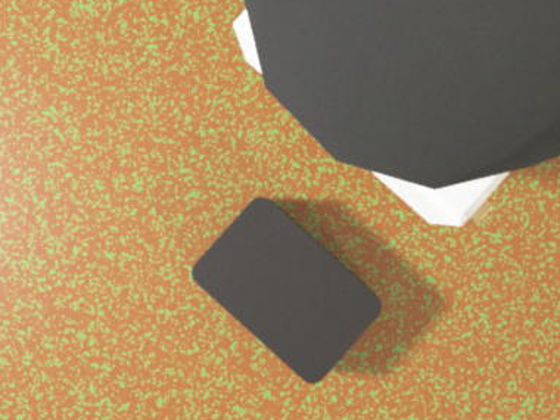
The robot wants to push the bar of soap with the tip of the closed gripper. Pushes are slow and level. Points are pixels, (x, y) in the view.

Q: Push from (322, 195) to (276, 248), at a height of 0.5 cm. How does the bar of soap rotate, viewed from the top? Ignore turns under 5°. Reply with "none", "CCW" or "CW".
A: CCW
